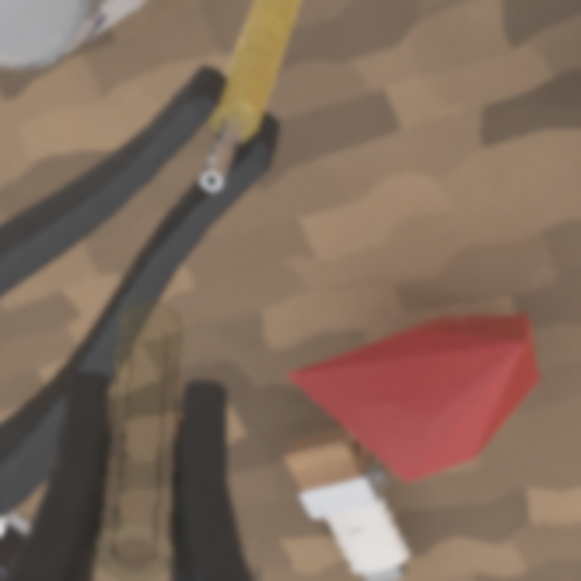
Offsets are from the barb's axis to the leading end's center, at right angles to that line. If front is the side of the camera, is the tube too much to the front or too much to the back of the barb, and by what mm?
Too much to the front, 5 mm.
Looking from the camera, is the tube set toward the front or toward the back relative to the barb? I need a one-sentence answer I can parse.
It is set toward the front.
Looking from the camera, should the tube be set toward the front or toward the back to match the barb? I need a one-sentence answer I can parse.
It should be set toward the back.
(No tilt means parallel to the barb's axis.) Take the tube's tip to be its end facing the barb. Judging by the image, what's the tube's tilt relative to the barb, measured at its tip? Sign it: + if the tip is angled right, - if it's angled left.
-8.7°
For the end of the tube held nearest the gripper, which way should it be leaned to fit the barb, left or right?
left
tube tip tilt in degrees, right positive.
-8.7
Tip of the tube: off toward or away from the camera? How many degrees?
Away, 6.6°
